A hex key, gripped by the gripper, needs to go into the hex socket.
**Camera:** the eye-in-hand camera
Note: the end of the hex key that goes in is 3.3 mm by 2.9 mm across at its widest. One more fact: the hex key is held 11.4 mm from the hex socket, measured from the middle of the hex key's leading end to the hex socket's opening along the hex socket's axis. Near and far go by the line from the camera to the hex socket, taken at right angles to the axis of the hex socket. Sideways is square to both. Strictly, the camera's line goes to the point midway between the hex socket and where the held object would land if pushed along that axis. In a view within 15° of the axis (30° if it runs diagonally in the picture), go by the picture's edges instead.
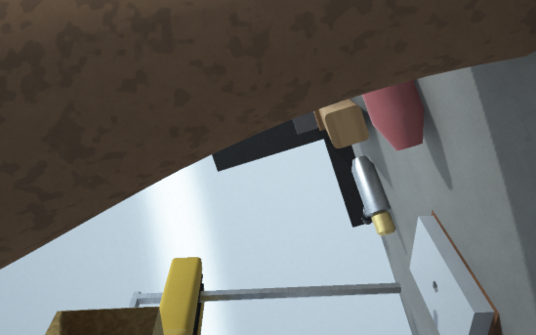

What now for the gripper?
It's lined up and straight, so push it straight in.
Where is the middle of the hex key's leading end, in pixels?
(400, 288)
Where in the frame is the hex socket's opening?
(435, 286)
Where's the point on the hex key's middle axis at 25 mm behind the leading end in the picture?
(322, 291)
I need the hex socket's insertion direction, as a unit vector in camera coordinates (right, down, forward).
[1.00, -0.02, 0.04]
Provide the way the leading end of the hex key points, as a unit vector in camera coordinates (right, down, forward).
[1.00, -0.02, 0.04]
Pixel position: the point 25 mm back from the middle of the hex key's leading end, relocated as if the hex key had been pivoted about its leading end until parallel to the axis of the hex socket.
(322, 291)
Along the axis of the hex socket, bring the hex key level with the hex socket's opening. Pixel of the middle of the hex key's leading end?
(435, 286)
